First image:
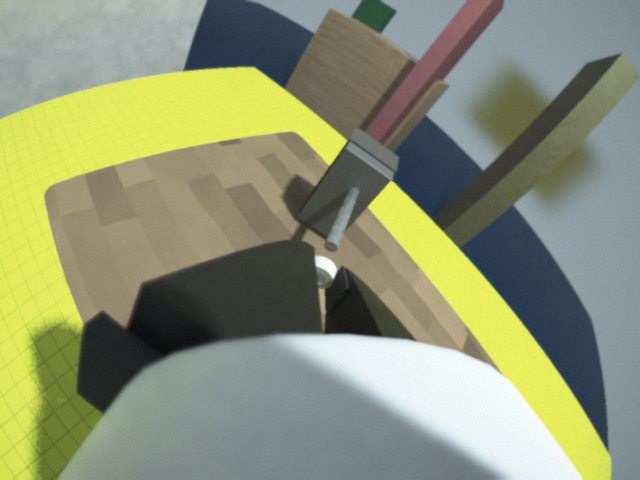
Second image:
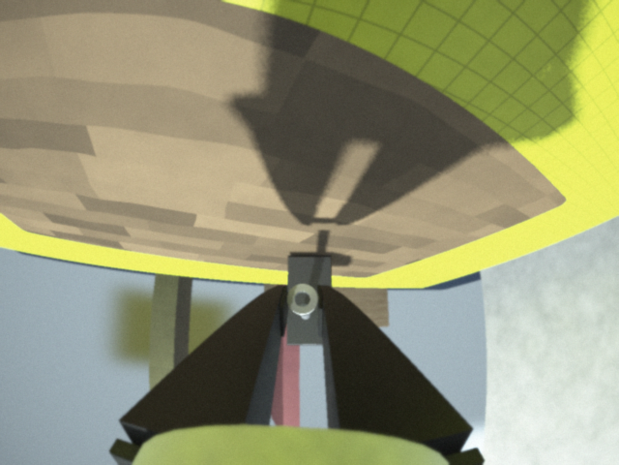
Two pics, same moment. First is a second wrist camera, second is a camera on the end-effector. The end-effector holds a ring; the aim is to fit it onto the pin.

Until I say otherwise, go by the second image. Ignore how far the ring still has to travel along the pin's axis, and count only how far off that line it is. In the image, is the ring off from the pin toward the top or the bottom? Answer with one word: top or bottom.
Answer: top
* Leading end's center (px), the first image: (321, 267)
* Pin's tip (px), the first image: (330, 246)
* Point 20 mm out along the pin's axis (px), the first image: (320, 271)
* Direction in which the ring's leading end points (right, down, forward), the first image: [0.29, -0.63, 0.72]
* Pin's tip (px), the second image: (304, 309)
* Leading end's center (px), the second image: (302, 300)
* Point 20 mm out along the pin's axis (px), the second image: (303, 307)
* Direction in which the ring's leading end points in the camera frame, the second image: [0.00, 0.34, 0.94]
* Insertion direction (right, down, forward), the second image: [0.00, 0.34, 0.94]
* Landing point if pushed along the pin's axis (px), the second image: (303, 302)
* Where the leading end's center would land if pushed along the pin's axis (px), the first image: (327, 252)
